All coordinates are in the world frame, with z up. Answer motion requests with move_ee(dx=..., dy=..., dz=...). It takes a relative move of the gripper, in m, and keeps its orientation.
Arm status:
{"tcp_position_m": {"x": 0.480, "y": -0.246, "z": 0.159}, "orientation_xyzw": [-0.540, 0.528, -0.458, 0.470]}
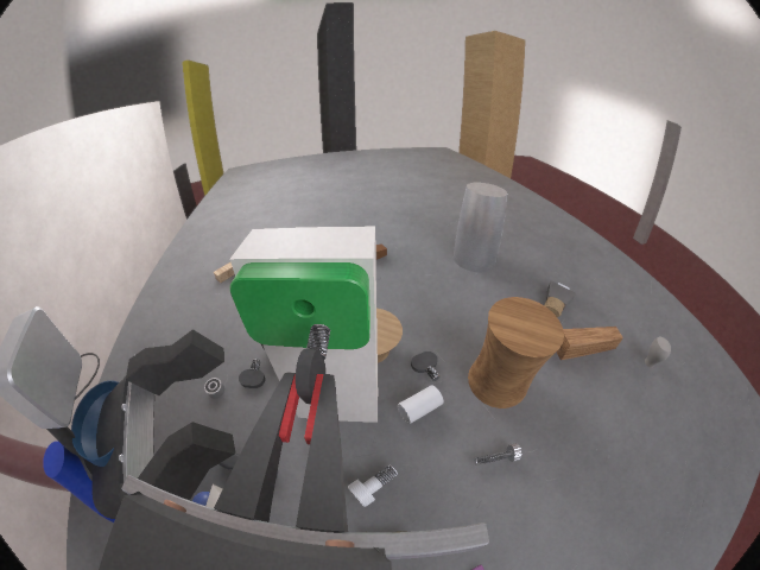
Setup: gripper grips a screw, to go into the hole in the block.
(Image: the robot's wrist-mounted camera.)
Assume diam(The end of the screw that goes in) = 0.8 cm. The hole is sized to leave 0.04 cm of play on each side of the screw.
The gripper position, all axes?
{"x": 0.480, "y": -0.246, "z": 0.159}

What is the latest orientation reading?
[-0.540, 0.528, -0.458, 0.470]
